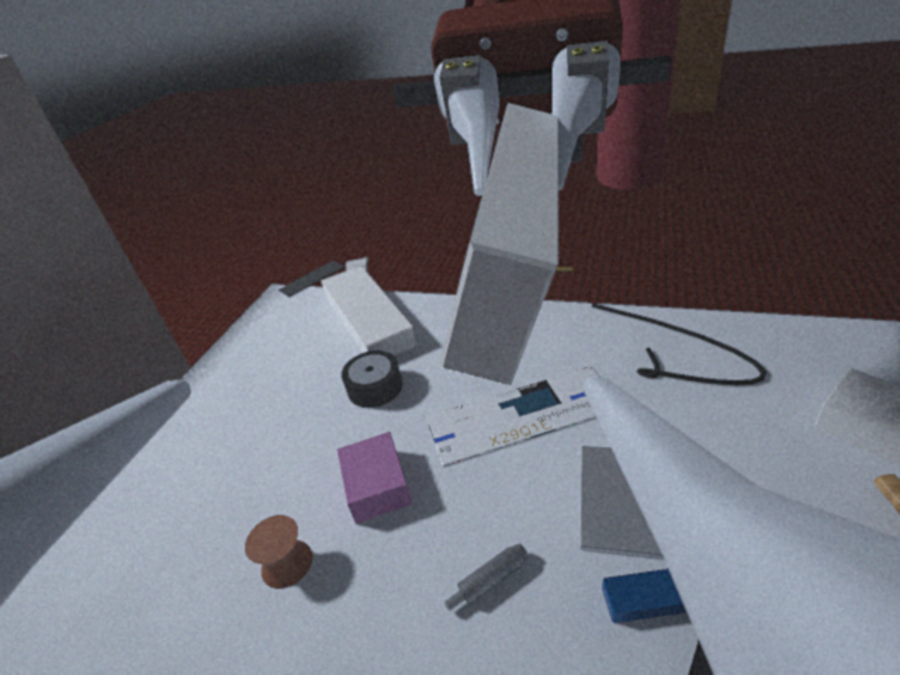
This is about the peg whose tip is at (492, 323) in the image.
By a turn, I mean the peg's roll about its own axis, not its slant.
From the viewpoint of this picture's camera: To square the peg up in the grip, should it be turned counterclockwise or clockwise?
Counterclockwise
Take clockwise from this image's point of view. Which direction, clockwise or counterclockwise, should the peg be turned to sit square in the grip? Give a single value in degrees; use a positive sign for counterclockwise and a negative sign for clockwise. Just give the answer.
19
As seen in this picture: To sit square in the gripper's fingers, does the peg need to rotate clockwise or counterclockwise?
Counterclockwise
